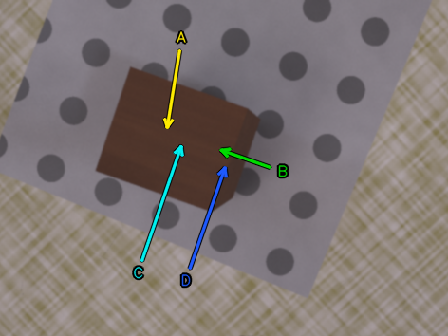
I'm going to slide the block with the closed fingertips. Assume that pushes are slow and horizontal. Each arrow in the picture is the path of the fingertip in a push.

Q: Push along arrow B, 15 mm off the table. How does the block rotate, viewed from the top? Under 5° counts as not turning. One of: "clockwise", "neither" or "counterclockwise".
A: neither
